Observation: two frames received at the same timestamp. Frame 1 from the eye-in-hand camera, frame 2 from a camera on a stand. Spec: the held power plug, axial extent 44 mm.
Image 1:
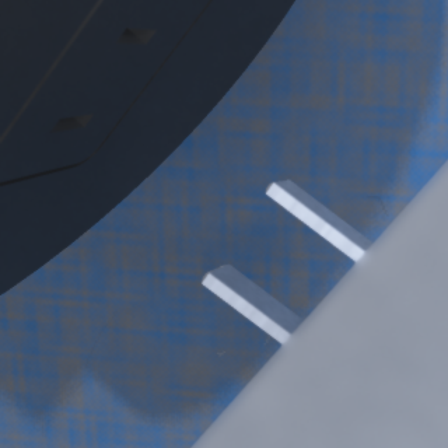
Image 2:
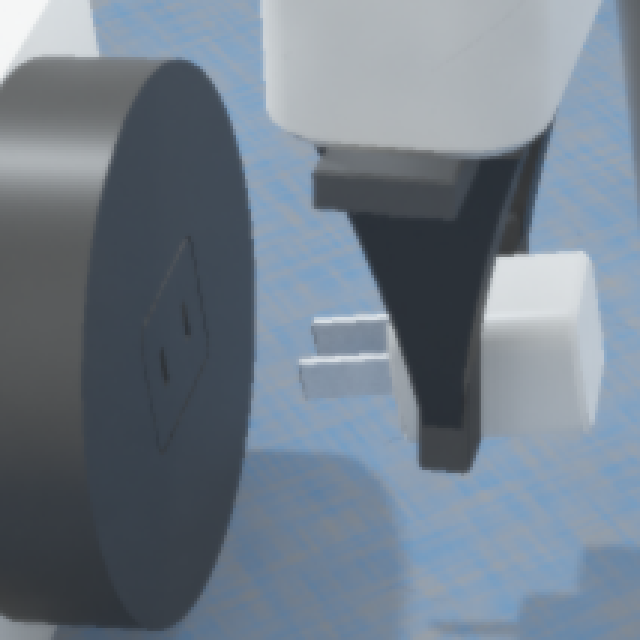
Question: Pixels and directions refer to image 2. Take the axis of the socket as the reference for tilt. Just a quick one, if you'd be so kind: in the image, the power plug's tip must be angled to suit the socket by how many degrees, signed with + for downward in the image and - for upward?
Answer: -5.8°
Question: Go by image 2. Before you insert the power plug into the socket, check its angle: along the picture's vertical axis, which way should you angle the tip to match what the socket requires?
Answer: Up
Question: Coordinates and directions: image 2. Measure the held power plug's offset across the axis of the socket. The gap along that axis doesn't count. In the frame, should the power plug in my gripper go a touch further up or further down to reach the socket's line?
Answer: up
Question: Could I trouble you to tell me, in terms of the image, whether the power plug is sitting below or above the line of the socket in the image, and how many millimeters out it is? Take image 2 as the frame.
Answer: Below, 1.4 mm
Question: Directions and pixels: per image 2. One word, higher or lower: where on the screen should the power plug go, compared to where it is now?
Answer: higher
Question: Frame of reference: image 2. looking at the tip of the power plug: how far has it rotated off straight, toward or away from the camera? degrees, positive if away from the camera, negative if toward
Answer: -2.6°
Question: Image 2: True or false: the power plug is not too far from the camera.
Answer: True
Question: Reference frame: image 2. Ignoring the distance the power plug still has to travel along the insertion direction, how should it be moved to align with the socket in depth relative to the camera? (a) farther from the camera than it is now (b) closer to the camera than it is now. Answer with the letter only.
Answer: a
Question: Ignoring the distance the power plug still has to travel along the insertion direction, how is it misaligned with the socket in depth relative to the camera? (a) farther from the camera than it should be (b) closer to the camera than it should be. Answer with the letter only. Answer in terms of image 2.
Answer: b
